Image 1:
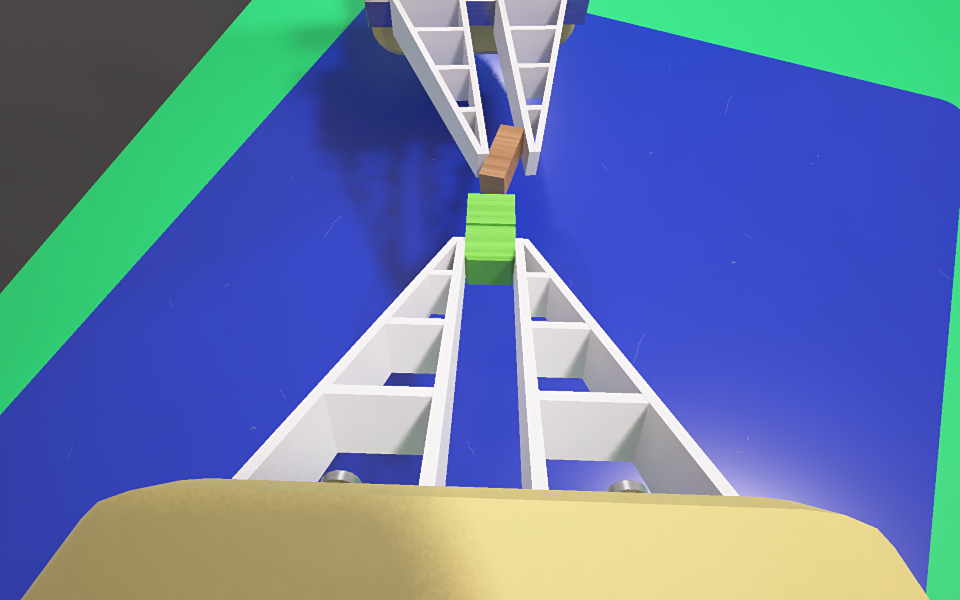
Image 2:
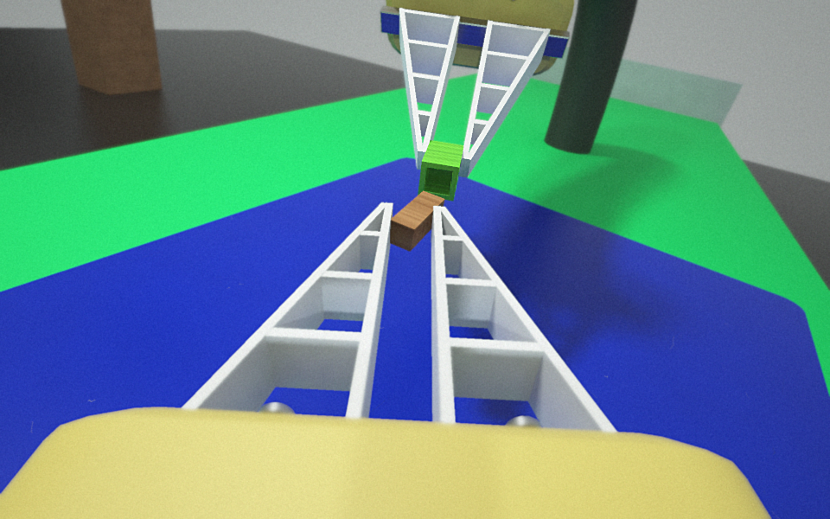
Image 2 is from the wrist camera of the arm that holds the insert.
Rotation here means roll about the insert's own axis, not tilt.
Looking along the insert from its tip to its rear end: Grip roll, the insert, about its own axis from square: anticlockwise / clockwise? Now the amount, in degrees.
anticlockwise, 7°
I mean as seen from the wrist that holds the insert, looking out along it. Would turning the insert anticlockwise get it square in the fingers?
yes
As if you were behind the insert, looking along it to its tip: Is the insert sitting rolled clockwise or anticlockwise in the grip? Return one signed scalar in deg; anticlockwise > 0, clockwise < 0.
-7
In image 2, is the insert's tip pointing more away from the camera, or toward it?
away
